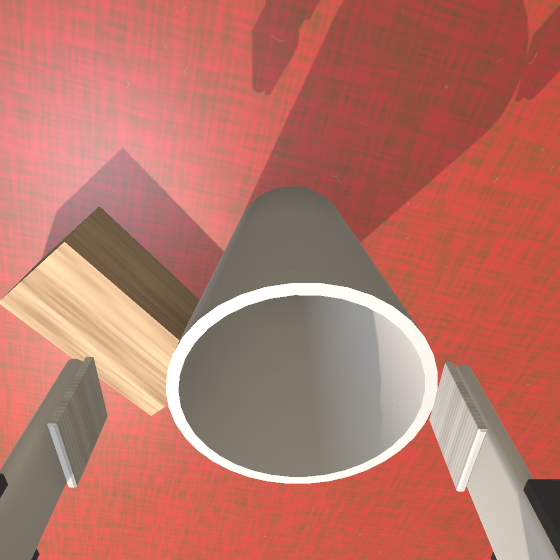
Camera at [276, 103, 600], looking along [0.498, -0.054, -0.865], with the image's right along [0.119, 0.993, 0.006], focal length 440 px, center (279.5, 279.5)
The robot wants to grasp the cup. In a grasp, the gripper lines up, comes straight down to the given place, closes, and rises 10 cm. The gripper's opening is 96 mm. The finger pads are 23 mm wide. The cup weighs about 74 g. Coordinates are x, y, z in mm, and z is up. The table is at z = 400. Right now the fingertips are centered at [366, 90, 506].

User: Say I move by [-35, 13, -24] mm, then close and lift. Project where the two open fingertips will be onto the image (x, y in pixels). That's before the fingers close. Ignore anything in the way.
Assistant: [134, 234] and [463, 240]

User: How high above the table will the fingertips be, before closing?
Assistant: 82 mm

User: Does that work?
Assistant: No
